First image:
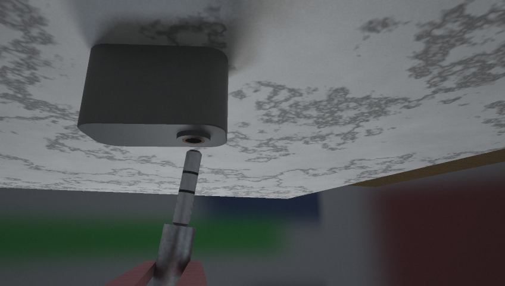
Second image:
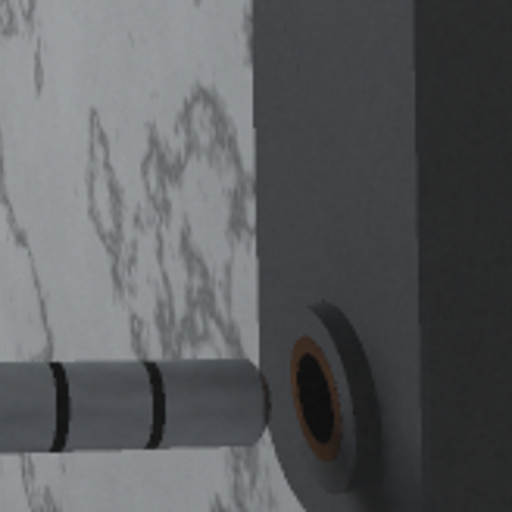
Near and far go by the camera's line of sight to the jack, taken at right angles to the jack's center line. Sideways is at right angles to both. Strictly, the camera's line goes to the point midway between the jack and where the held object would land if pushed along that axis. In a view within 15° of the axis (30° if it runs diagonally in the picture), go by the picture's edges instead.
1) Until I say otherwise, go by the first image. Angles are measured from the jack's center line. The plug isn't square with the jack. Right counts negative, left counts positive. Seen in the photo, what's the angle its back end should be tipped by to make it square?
-8°
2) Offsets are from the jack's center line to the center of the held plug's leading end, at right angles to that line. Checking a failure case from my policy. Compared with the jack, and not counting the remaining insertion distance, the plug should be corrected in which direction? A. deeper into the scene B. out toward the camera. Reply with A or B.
B
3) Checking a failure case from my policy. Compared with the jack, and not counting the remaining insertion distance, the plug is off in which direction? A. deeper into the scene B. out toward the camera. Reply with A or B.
A
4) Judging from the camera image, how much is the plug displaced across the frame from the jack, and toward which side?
1 mm toward the right
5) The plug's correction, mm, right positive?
-1 mm
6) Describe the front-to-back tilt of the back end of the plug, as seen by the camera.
Leaning away from the camera
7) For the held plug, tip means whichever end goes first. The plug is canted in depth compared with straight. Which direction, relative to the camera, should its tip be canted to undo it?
Away from the camera
